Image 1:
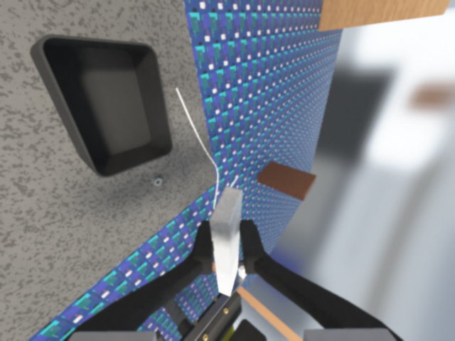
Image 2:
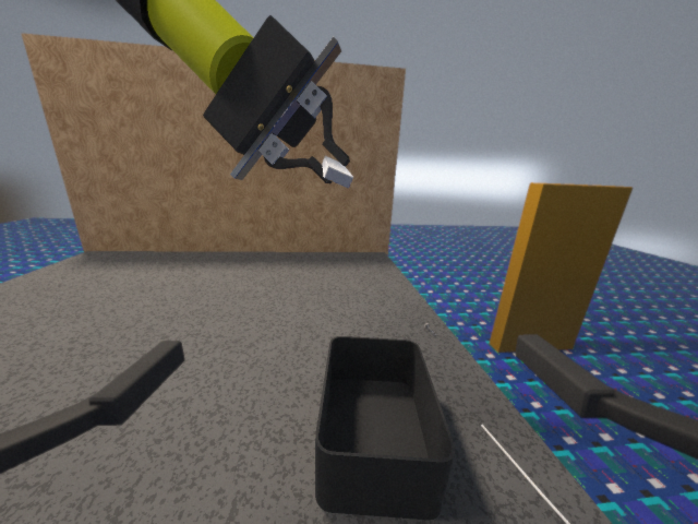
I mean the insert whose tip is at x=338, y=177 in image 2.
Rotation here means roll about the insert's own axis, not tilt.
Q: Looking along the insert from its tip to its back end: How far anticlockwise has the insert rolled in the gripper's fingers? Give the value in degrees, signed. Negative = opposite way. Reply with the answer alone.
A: 20
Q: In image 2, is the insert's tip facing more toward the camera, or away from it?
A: Toward
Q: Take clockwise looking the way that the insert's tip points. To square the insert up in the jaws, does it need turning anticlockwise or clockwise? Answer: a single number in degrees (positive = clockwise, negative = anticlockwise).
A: -20
